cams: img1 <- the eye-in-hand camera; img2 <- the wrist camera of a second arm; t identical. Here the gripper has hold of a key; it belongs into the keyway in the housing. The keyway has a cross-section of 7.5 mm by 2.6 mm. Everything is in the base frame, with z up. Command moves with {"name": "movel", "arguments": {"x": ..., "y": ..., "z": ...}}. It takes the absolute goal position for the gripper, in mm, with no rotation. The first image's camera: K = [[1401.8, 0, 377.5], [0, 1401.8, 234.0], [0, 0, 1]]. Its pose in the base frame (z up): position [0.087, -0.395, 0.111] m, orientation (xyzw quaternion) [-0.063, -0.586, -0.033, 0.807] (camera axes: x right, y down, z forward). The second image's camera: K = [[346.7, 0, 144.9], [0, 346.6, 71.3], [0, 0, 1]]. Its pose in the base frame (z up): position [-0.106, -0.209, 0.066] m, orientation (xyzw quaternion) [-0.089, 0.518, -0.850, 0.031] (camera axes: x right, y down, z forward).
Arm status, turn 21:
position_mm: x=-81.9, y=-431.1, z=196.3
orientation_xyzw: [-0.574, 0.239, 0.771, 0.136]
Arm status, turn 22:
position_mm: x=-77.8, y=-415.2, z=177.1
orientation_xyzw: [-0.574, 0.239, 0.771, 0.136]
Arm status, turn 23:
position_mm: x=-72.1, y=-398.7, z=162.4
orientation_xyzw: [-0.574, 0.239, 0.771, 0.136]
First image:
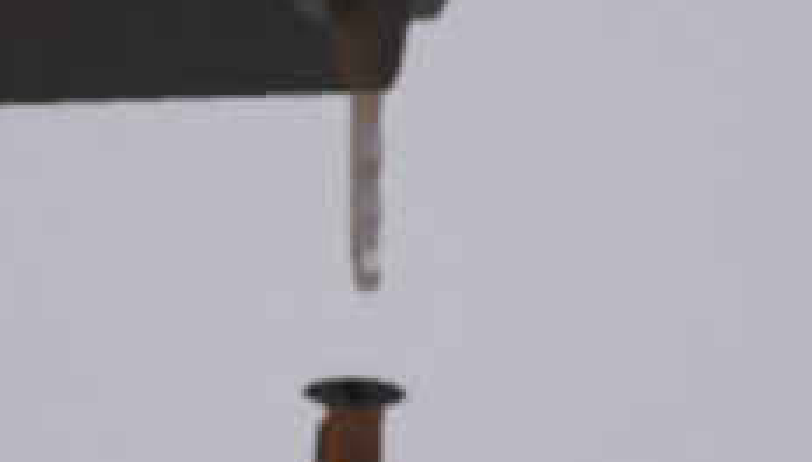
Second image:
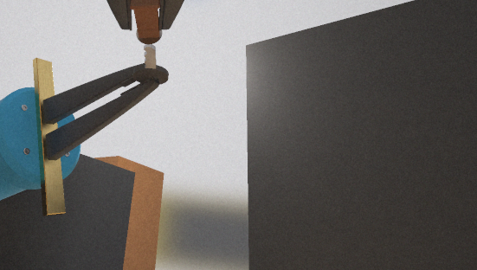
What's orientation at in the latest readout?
[-0.574, 0.239, 0.771, 0.136]
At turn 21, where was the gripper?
x=-81.9, y=-431.1, z=196.3
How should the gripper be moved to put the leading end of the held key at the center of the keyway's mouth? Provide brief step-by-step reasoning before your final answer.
Now at x=-72.1, y=-398.7, z=162.4
Move by x=-2.2, y=13.4, z=-1.2
x: -72.1 - 2.2 = -74.3
y: -398.7 + 13.4 = -385.3
z: 162.4 - 1.2 = 161.2
Final answer: {"name": "movel", "arguments": {"x": -74.3, "y": -385.3, "z": 161.2}}
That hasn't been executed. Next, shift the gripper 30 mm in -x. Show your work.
Now at x=-72.1, y=-398.7, z=162.4
Move by x=-30.0, y=0.0, z=0.0
x: -72.1 - 30.0 = -102.1
y: -398.7 + 0.0 = -398.7
z: 162.4 + 0.0 = 162.4
Final answer: {"name": "movel", "arguments": {"x": -102.1, "y": -398.7, "z": 162.4}}
